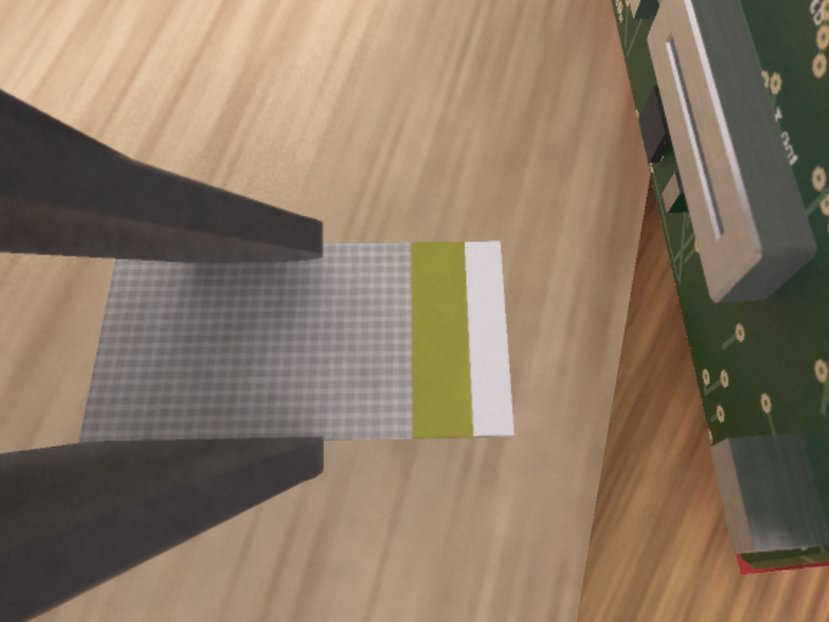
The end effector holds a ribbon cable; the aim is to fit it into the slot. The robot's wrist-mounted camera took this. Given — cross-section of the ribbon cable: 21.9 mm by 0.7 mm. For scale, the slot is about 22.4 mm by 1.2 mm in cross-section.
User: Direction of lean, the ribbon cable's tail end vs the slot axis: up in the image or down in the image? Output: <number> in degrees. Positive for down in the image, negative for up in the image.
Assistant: -3
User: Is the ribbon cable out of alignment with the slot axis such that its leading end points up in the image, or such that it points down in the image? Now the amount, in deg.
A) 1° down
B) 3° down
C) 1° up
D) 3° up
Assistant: B
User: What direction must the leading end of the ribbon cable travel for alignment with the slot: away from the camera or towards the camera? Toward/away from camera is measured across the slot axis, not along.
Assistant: Towards
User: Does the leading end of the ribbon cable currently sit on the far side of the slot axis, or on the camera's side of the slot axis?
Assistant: Far side
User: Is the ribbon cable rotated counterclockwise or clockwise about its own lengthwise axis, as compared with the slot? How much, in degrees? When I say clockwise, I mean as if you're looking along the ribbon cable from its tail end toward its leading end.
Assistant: 3° counterclockwise
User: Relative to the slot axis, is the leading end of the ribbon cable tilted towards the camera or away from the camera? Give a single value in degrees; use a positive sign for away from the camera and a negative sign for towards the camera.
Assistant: -2
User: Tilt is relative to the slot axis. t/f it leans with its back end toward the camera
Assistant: false
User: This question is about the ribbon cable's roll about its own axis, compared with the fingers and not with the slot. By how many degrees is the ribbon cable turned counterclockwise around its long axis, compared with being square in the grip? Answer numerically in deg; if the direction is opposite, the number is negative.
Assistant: +23
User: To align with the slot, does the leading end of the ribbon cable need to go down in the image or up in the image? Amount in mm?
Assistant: 19.4 mm up
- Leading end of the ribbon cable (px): (506, 333)
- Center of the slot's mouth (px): (692, 129)
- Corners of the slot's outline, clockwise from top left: (670, 34), (722, 230), (717, 236), (666, 42)
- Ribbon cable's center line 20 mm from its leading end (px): (315, 336)
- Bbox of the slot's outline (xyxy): [666, 34, 722, 236]
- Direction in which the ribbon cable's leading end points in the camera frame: [1.00, -0.01, 0.04]
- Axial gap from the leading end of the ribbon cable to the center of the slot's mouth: 17.9 mm
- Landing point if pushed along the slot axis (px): (672, 322)
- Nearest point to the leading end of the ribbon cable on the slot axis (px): (507, 138)
